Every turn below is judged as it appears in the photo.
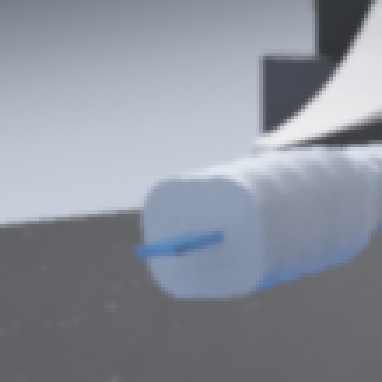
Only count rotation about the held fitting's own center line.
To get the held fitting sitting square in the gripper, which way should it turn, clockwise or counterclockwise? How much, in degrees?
clockwise, 9°

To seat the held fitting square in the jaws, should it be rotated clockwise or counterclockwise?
clockwise
